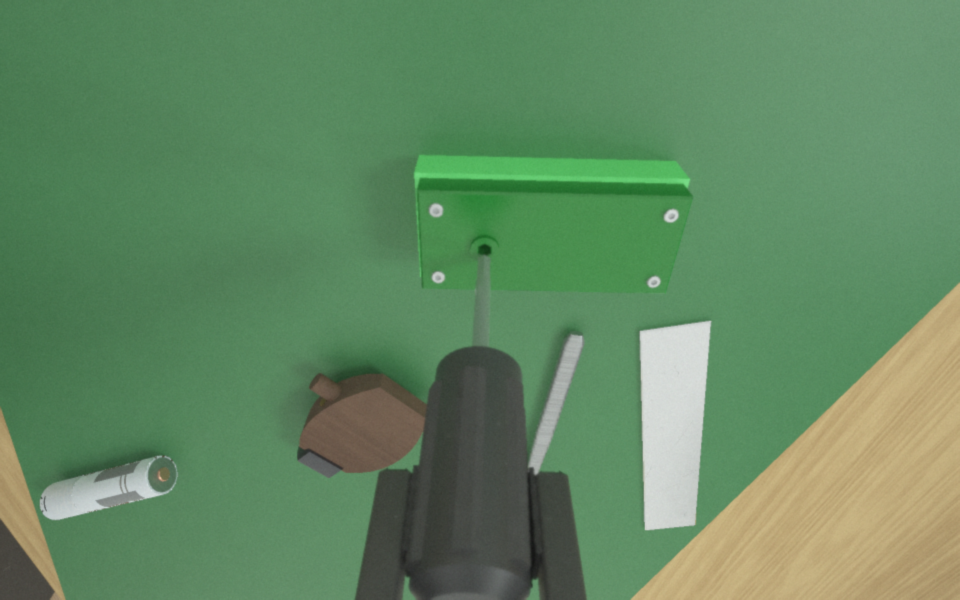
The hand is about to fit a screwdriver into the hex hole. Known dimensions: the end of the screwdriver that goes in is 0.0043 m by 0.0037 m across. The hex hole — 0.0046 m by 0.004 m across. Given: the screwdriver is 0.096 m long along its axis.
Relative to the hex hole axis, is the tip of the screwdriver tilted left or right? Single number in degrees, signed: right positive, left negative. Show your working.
Tip at (484, 260)
50 mm back along its center line: (478, 389)
If it were straight, that would be at (484, 377)
The difference has a component of 6.2 px left
At about 4.4 px/mm, that's 6.2 / 4.4 = 1.4 mm
Its back end leans asin(1.4 / 50) = 2° that way, so its tip points right
Final answer: +2
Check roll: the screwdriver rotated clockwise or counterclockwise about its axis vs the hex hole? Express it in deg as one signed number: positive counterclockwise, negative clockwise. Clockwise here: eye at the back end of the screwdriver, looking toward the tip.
0
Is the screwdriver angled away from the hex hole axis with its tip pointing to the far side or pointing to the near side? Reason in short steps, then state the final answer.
If it were straight, the screwdriver would be seen about 32° from end-on
It's seen about 36° from end-on
Its back end leans 36 - 32 = 4° to the far side, so its tip points to the near side
Final answer: Near side
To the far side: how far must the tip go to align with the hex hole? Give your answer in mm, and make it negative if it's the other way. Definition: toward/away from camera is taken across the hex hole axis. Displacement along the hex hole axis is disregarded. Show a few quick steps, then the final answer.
Tip at (484, 260), hex hole at (484, 250)
Gap along the axis ≈ 1.8 mm
Pushed straight in, it lands at (484, 257)
Its miss has a component of 6.4 px to the far side
Scale that way ≈ 2.83 px/mm
Offset = 6.4 / 2.83 = 2.3 mm
Final answer: -2.3
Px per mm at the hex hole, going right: 3.3
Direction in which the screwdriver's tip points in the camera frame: [0.03, -0.65, 0.76]
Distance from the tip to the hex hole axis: 2.3 mm
